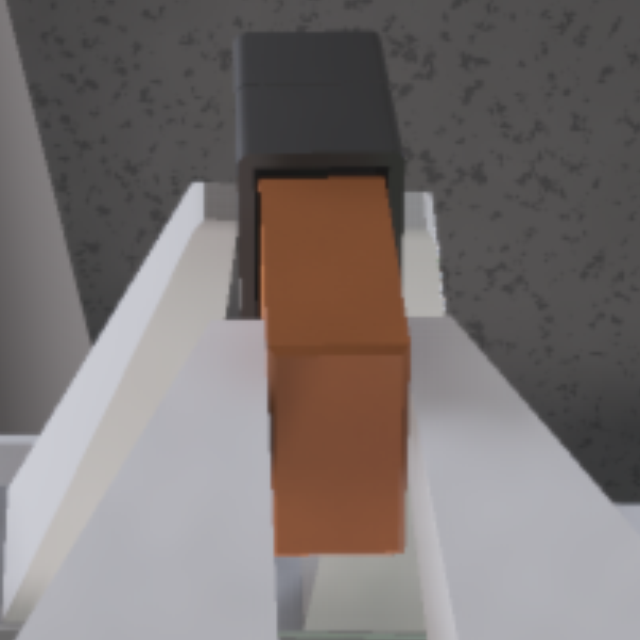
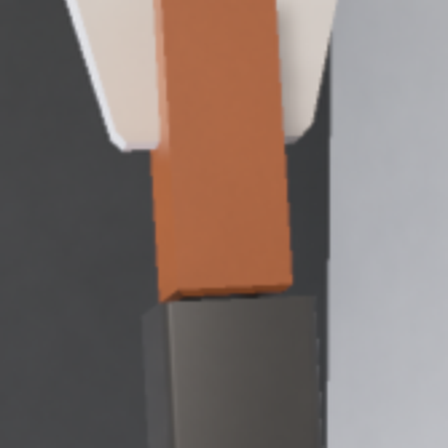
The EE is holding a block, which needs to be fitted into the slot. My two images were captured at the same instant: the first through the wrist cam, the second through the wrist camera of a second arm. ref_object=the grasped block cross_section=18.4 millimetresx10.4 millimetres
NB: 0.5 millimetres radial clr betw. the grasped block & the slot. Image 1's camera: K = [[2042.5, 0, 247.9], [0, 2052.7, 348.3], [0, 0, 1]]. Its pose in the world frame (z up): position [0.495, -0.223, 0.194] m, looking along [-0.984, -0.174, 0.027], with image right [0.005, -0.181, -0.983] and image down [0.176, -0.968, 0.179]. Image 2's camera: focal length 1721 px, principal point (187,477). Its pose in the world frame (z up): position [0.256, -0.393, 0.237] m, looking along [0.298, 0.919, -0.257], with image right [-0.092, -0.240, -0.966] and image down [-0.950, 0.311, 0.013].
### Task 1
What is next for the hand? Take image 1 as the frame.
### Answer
It's lined up and straight, so slide it straight in.
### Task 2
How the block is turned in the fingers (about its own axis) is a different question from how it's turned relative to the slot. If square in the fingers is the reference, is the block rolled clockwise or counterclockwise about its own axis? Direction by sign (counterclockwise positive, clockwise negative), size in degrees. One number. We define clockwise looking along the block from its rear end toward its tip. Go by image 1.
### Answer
0
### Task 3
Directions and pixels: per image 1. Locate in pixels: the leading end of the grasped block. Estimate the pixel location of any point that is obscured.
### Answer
(321,273)
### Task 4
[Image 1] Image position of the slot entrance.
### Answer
(321,270)
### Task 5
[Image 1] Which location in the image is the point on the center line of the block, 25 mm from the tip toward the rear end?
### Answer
(335,429)
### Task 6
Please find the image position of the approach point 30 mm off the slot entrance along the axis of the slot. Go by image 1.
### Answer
(340,461)
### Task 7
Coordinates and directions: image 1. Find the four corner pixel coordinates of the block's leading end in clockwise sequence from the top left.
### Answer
(267,182), (376,180), (373,359), (268,361)
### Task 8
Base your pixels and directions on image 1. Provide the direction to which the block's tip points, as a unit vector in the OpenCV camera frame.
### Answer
[-0.01, -0.50, 0.87]
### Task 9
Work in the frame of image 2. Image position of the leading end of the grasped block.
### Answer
(222,300)
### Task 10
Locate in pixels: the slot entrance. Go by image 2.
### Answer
(223,306)
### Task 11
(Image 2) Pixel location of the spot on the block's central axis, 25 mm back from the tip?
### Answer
(207,36)
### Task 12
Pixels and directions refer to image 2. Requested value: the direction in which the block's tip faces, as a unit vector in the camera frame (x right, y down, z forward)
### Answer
[0.06, 1.00, 0.04]
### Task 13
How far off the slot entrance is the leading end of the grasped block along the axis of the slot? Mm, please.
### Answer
0.6 mm
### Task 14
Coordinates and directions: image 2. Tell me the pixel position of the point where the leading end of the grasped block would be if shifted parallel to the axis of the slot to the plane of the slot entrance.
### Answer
(223,306)
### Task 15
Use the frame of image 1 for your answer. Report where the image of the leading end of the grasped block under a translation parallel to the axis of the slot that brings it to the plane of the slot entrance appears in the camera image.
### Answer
(321,269)
